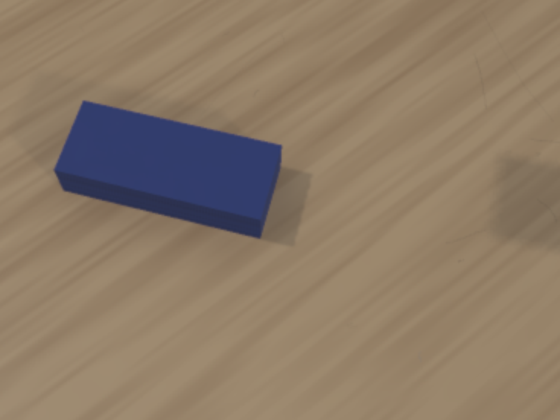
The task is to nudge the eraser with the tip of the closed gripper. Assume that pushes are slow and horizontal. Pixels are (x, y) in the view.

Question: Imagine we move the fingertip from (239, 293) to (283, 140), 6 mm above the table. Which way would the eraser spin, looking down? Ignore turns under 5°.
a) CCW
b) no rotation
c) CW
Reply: a
